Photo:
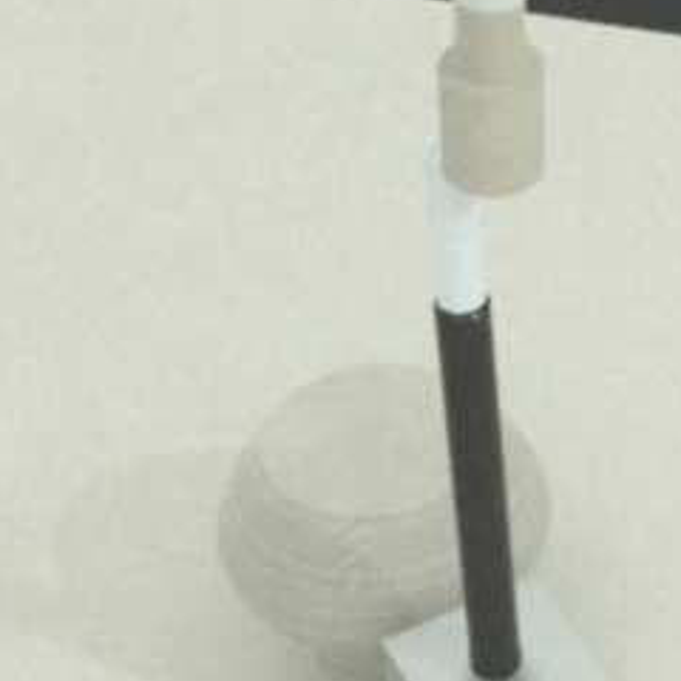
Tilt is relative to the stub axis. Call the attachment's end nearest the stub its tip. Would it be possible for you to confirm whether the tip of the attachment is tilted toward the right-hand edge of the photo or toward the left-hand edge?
It is tilted toward the left-hand edge.
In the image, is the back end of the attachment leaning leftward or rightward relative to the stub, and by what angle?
Rightward, 3°
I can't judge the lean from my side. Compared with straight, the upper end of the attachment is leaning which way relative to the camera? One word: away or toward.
toward
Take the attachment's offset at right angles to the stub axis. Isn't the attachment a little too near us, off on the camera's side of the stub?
Yes
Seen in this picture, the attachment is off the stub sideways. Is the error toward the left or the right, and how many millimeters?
Toward the right, 7.2 mm
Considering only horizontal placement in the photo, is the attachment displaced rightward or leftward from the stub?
It's displaced rightward.
